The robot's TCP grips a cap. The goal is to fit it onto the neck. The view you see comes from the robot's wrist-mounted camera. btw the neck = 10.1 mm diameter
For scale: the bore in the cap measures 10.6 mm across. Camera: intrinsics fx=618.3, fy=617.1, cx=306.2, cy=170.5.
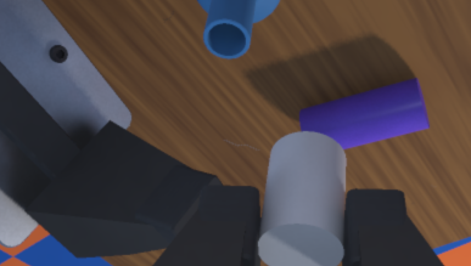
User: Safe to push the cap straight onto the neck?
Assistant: Not yet. Swing the cap's back end 2 deg to the right, pivoting on its leading end. Move the cap 18.7 mm to the left and 5.6 mm toward the viewer. Then push it straight on.
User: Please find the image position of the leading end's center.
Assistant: [308, 158]
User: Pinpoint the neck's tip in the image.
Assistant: [226, 40]
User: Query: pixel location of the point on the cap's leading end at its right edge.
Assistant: [345, 163]
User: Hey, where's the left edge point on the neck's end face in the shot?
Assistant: [203, 37]
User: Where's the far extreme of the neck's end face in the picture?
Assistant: [225, 59]
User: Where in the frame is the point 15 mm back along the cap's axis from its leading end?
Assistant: [303, 218]
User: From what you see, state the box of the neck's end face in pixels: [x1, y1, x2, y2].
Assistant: [203, 19, 250, 59]
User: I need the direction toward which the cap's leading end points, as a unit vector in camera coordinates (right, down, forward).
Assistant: [0.06, -0.72, 0.69]
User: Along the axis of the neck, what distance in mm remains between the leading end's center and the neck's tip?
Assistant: 27.8 mm
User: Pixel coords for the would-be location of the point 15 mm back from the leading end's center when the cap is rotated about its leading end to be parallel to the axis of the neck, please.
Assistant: [306, 218]
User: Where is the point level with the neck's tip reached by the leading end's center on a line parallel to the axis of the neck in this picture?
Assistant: [310, 70]
